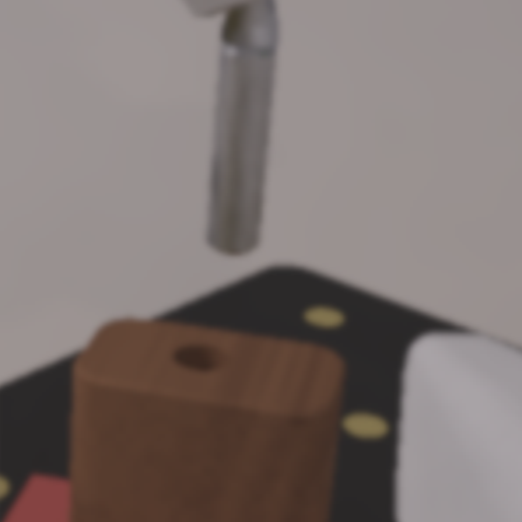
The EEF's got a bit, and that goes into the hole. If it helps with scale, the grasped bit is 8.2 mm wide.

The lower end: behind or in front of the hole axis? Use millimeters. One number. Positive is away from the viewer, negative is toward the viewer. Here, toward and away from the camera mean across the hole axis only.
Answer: 1.0

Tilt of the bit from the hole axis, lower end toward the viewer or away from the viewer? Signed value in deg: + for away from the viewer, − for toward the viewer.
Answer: 3

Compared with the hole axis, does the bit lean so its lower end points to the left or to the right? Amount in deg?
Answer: 0°

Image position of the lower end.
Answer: [232, 245]

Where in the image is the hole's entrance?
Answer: [201, 357]

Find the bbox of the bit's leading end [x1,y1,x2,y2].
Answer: [210, 236, 254, 255]

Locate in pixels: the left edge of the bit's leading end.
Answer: [210, 243]

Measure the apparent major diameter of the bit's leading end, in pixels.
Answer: 44 px

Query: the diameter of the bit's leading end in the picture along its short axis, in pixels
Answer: 19 px

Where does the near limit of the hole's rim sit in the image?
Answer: [200, 370]

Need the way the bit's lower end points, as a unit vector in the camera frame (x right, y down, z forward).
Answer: [-0.04, 0.90, 0.43]

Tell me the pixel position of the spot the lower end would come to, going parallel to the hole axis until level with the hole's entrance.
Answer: [223, 356]

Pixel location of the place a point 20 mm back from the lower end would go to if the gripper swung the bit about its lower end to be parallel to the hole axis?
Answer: [242, 116]
